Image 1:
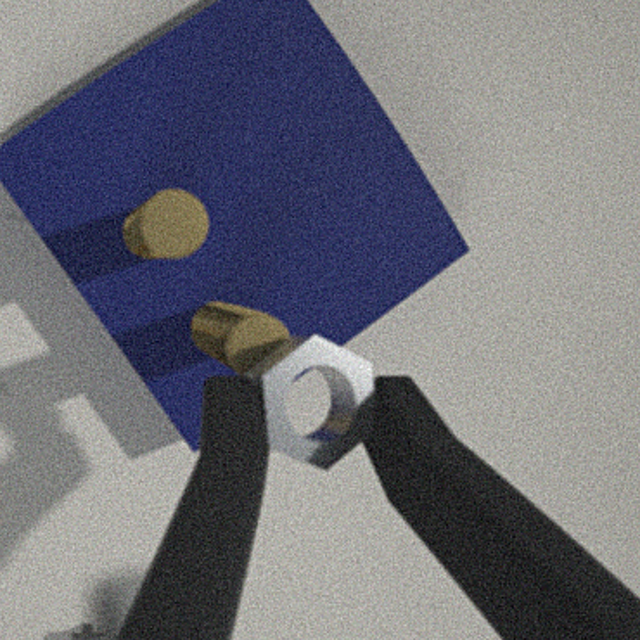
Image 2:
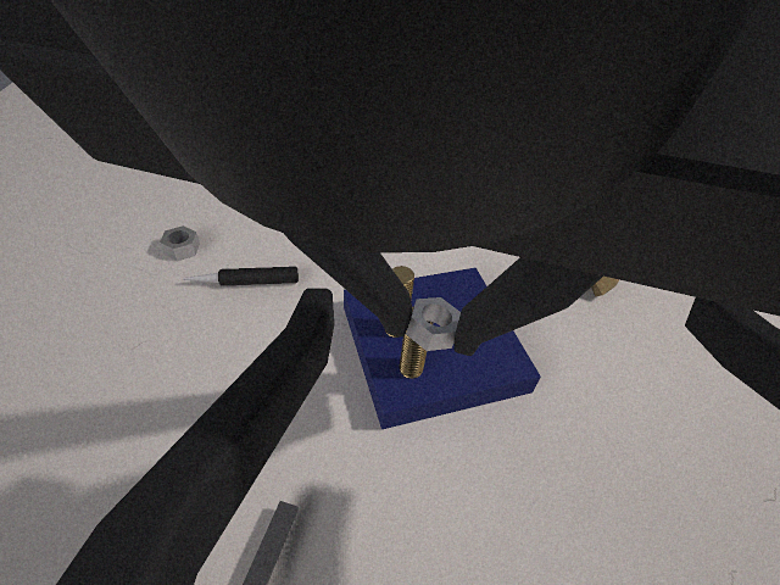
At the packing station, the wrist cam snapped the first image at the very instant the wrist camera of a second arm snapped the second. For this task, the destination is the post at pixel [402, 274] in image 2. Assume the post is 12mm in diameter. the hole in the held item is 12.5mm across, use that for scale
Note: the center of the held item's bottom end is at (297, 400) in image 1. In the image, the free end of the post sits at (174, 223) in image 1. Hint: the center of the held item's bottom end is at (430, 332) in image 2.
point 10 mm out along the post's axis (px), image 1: (183, 220)

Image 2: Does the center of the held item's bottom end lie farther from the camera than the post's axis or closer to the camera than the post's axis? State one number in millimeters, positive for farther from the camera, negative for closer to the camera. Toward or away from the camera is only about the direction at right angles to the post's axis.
-33.1

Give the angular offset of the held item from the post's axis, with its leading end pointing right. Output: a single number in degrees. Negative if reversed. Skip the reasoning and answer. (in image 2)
-7

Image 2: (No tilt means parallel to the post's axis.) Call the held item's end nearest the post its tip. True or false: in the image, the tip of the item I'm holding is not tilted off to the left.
False
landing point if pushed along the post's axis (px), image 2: (430, 334)
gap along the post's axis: 1.7 mm
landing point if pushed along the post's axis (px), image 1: (295, 398)
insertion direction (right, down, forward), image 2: [-0.07, 0.69, 0.73]

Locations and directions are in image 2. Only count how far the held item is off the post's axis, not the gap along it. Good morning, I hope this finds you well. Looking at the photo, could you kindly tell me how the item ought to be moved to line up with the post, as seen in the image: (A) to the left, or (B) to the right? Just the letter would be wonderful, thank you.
A
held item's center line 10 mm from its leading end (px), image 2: (436, 315)
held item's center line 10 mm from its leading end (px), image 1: (320, 403)

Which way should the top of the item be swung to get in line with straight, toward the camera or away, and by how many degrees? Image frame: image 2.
Toward the camera, 5°

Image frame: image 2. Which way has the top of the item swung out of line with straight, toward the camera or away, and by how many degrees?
Away from the camera, 5°
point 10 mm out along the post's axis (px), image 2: (404, 258)

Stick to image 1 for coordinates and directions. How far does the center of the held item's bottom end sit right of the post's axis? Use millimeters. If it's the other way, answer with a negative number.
21.5

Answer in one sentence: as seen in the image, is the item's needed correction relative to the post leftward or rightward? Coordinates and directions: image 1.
Its needed correction is leftward.
